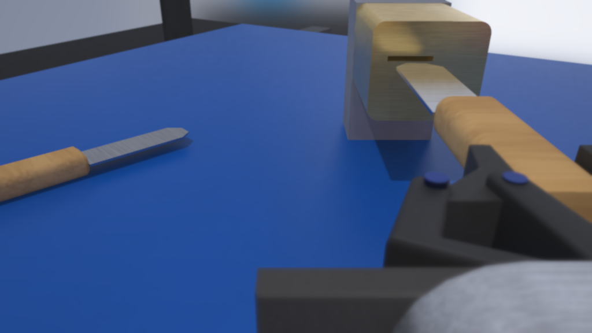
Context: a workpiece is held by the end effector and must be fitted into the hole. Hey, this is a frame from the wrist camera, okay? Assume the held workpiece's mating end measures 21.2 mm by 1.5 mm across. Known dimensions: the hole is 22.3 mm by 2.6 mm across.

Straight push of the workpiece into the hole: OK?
Yes. It's lined up and straight, so push it straight in.
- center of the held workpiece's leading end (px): (415,63)
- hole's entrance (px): (410,58)
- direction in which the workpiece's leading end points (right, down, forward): [0.00, -0.46, 0.89]
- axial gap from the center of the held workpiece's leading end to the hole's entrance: 10.3 mm
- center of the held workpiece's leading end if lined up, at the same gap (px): (415,63)
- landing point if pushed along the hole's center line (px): (410,58)
